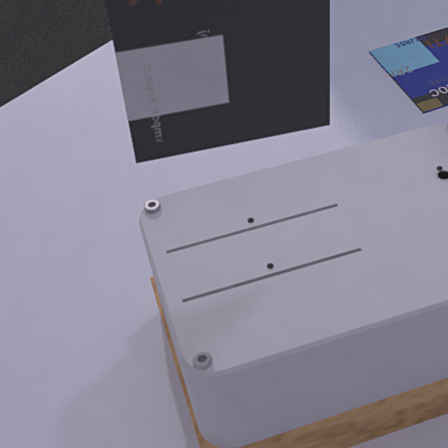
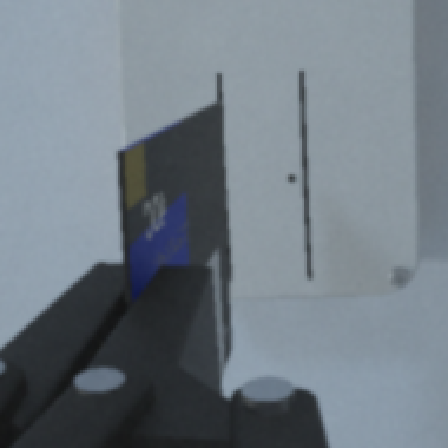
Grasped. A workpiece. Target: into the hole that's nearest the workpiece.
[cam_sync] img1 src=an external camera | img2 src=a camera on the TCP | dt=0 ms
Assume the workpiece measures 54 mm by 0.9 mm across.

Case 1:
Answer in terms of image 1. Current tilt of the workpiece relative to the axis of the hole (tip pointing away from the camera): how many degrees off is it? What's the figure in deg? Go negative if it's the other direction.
-1

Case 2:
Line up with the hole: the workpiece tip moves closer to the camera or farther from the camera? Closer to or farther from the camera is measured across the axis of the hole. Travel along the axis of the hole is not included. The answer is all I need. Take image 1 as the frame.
farther

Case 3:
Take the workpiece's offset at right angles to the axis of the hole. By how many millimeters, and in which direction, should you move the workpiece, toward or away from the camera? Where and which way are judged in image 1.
5.1 mm away from the camera

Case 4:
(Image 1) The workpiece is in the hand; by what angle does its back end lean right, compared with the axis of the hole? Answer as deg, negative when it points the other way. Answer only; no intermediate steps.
+3

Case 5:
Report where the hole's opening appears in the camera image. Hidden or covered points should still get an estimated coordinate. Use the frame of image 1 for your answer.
[253, 228]

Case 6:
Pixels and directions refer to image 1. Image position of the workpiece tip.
[235, 143]

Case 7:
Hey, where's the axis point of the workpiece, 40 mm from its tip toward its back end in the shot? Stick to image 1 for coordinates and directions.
[223, 12]

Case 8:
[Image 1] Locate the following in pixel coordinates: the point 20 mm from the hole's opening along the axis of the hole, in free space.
[246, 179]

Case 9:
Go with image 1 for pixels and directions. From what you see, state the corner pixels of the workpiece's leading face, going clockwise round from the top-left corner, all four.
[140, 160], [324, 124], [325, 126], [141, 163]

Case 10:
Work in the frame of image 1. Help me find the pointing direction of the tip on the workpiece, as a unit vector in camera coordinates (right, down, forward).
[-0.03, 0.71, 0.70]

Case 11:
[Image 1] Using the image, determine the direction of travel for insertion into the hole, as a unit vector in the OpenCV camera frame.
[0.02, 0.69, 0.72]

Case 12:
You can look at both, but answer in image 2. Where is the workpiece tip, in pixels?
[225, 227]

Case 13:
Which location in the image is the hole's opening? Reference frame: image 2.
[223, 179]

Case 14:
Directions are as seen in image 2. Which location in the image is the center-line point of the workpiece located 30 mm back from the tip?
[203, 262]

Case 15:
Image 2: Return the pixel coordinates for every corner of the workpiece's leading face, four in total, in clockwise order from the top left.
[219, 106], [223, 106], [232, 341], [228, 341]

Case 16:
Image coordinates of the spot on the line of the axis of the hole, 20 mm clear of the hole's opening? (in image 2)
[213, 197]

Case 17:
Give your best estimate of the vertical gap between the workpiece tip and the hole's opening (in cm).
3.78 cm

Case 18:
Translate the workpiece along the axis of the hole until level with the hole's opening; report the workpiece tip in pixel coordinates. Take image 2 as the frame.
[242, 188]

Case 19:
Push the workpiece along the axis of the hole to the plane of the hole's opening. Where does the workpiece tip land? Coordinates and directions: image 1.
[250, 240]

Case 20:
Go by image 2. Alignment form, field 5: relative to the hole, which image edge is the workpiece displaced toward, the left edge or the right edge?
Right edge

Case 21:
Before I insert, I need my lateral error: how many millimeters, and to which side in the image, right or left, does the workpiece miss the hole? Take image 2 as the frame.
4.8 mm, right
